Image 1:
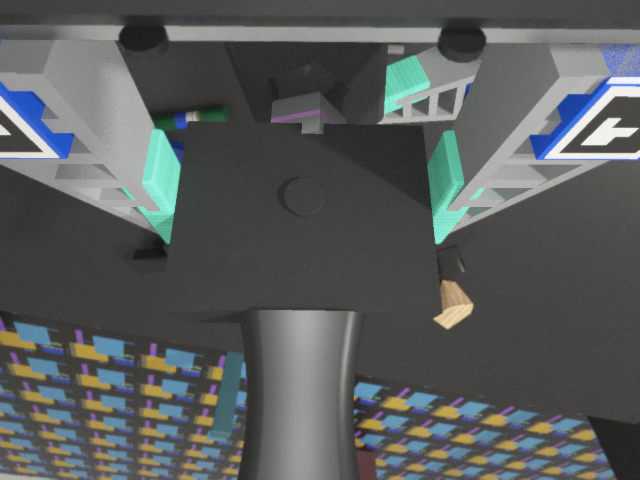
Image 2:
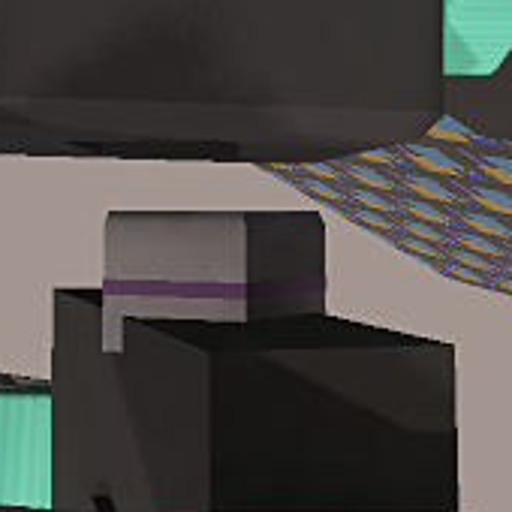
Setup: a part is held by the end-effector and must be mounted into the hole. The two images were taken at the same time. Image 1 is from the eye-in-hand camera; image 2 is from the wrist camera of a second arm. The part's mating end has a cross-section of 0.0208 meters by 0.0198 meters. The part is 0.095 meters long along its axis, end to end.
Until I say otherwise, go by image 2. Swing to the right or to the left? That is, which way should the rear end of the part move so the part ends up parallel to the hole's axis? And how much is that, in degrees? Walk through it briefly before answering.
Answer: Leading end at (205,210)
20 mm back along its center line: (206,432)
If it were straight, that would be at (201,433)
The difference has a component of 5.0 px to the right
At about 11.08 px/mm, that's 5.0 / 11.08 = 0.5 mm
Its rear end leans asin(0.5 / 20) = 1° that way, so its leading end points to the left
Answer: left, 1 degree

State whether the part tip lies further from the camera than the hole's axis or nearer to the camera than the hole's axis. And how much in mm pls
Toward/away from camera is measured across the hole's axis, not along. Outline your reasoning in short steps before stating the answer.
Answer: Image 2: leading end at (205,210), hole at (184,149)
Image 1: leading end at (306,116), hole at (307,94)
Let g be the gap along the axis, d the offset away from image 2's camera, and s the offset to the right in image 2
s ≈ 2.0 mm
In image 2 it looks 5.6 mm out along the axis: 1.0 g + 0.07 d = 5.6
In image 1 it looks -0.3 mm across the axis (right is positive): -0.96 d + 0.28 s = -0.3
Solving: g = 5.5 mm, d = 0.9 mm
Answer: further, 0.9 mm

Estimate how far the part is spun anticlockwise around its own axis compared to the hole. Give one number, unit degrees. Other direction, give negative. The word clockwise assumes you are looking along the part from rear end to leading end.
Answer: -8

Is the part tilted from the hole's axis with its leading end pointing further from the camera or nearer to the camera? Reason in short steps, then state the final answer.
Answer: Leading end at (205,210)
20 mm back along its center line: (206,432)
If it were straight, that would be at (201,433)
The difference has a component of 1.2 px further from the camera
At about 1.81 px/mm, that's 1.2 / 1.81 = 0.7 mm
Its rear end leans asin(0.7 / 20) = 2° that way, so its leading end points nearer to the camera
Answer: nearer
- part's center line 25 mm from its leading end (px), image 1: (304,198)
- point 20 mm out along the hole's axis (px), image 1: (307,156)
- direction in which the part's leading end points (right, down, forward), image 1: [0.01, -0.94, 0.35]
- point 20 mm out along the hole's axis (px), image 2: (180,371)
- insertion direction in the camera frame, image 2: [0.03, -0.99, 0.13]
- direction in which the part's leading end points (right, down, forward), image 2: [0.00, -0.99, 0.10]
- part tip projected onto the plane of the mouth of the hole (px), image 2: (206,150)
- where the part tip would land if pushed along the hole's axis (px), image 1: (306,100)
